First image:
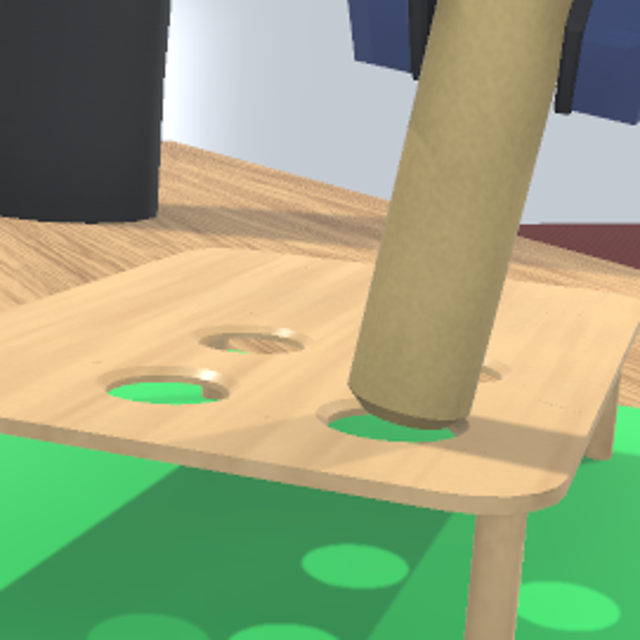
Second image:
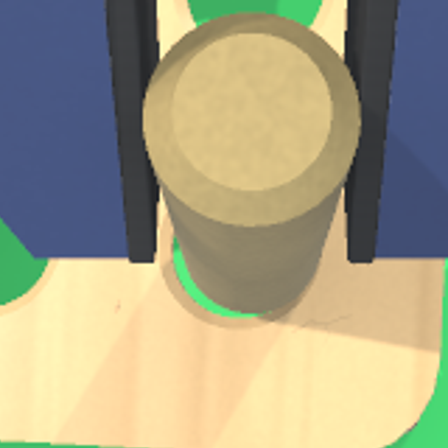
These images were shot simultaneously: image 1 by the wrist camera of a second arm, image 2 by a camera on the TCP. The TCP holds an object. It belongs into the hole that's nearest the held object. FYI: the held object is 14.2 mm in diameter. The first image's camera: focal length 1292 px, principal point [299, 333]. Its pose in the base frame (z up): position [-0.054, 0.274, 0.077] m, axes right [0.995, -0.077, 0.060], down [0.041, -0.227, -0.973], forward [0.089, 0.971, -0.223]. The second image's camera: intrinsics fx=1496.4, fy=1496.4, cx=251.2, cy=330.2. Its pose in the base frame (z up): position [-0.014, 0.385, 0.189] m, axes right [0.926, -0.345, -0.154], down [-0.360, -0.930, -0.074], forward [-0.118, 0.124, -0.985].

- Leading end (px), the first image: [404, 412]
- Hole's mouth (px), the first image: [392, 418]
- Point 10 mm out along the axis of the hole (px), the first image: [399, 332]
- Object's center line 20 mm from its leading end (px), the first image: [447, 242]
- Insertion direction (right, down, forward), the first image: [-0.06, 0.97, 0.22]
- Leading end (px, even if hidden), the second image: [251, 247]
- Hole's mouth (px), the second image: [239, 246]
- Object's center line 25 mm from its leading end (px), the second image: [251, 206]
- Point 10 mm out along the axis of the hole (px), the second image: [222, 233]
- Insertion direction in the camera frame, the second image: [0.15, 0.07, 0.99]
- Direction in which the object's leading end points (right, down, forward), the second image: [0.00, 0.09, 1.00]
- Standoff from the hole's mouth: 1 mm
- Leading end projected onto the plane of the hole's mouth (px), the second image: [253, 249]
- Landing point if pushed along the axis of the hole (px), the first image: [404, 420]

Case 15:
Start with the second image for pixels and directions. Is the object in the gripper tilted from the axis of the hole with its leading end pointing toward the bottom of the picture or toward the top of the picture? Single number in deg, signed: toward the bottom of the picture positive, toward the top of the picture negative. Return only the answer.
1

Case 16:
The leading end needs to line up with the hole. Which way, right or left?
Left

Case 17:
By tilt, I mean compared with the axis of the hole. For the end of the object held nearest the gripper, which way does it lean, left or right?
right

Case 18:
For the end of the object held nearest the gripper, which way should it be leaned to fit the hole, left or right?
left

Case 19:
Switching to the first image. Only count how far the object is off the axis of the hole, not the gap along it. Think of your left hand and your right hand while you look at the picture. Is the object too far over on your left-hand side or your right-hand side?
It's too far over on the right-hand side.

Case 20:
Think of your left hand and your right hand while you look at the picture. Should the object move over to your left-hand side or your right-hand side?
It should move over to the left-hand side.
